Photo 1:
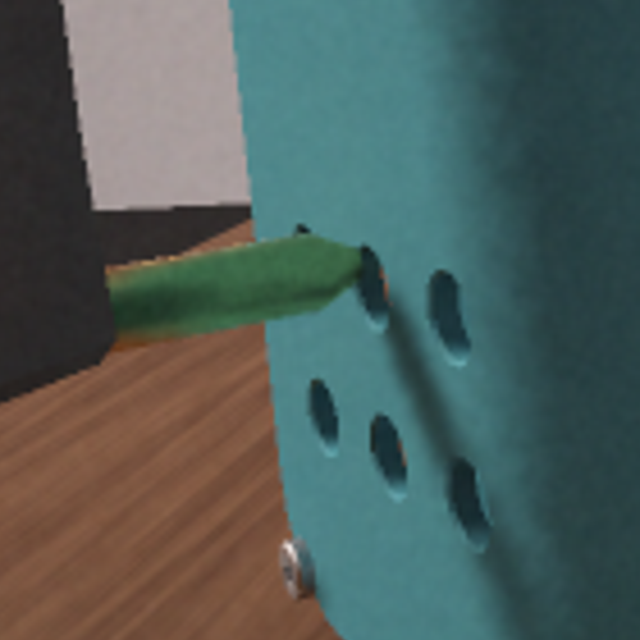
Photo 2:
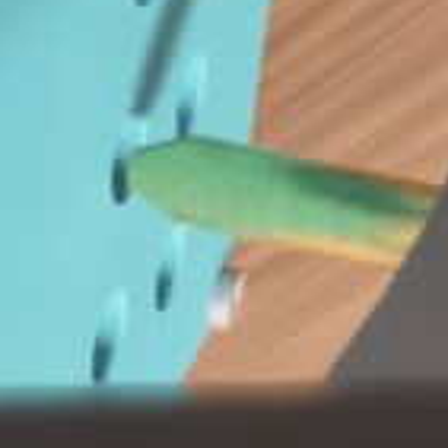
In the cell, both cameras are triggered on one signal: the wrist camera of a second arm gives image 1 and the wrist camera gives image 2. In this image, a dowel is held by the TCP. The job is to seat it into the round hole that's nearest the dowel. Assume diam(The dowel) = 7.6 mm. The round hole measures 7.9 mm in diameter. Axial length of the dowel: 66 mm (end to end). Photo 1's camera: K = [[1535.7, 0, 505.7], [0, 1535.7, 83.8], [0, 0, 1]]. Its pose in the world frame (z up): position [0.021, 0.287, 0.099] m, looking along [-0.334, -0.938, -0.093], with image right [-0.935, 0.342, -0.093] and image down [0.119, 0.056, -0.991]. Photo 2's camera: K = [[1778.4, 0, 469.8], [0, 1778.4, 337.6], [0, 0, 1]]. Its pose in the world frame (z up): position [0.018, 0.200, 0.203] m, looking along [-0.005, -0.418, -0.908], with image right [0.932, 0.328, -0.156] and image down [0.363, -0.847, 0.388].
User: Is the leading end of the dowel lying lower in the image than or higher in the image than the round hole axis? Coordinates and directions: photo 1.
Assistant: higher
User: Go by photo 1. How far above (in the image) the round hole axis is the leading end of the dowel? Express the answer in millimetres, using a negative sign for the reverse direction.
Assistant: 3
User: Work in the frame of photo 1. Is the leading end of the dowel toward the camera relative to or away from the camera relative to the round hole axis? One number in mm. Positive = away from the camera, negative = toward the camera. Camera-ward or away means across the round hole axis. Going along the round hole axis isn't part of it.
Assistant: -1
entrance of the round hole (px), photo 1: [370, 288]
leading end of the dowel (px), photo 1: [355, 264]
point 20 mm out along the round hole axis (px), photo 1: [172, 329]
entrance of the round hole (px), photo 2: [129, 154]
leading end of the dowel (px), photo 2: [134, 167]
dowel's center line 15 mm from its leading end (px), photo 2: [310, 206]
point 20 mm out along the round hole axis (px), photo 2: [361, 208]
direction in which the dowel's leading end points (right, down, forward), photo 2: [-0.97, -0.21, 0.09]
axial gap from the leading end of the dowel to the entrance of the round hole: 1 mm
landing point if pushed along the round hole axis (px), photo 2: [119, 164]
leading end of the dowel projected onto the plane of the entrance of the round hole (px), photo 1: [367, 261]
